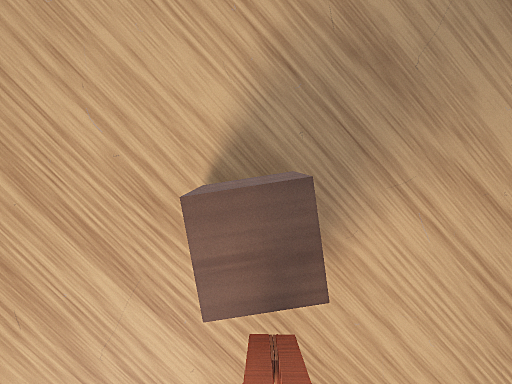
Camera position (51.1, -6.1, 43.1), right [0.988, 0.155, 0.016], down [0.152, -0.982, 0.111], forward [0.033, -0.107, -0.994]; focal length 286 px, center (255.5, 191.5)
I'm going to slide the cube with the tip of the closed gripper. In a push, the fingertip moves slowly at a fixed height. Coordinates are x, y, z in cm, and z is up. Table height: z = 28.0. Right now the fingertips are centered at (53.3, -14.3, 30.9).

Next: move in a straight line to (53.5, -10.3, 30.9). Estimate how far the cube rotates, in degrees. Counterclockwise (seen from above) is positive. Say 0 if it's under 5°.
11

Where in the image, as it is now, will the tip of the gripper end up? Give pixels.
(290, 262)

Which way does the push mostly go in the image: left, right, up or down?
up

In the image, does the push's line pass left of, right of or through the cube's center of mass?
Right of it
